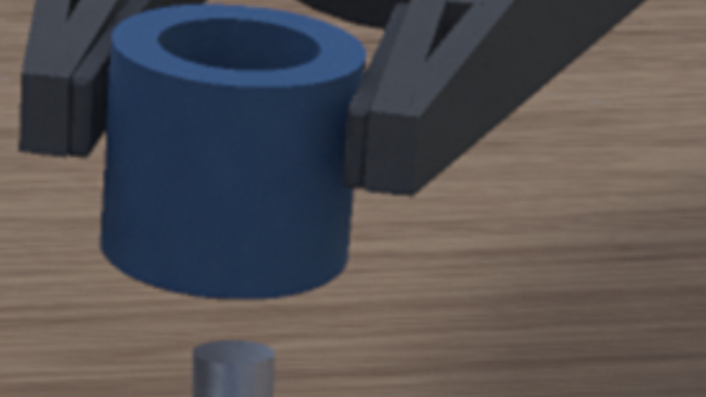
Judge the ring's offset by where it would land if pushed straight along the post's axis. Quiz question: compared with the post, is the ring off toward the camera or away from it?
Away from it

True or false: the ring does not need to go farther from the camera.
True

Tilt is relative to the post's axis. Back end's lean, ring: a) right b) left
a

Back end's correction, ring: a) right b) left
b

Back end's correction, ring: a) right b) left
b

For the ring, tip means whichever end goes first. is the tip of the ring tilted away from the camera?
yes

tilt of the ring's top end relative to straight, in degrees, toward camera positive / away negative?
+7°

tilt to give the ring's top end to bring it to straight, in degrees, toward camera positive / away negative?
-7°

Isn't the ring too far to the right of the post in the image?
No

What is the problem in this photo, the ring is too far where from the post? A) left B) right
A

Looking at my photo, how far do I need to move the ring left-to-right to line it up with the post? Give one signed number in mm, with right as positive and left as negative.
+1 mm
